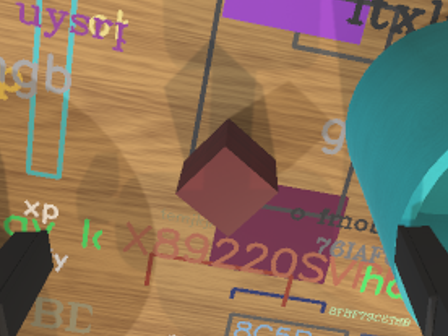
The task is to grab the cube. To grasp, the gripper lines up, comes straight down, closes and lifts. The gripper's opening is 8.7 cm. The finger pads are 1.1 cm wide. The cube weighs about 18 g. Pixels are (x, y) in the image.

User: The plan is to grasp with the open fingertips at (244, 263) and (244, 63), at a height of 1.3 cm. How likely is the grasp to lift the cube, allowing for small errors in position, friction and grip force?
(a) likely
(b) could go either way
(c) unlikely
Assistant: b
